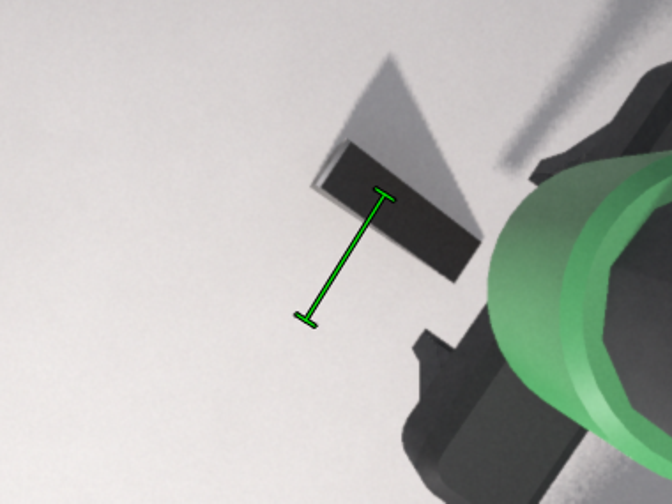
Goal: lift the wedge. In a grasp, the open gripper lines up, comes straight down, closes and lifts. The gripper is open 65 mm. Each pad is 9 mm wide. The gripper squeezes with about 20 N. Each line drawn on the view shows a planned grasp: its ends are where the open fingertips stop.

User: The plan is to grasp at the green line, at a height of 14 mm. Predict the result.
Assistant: A finger hits the wedge on the way in.
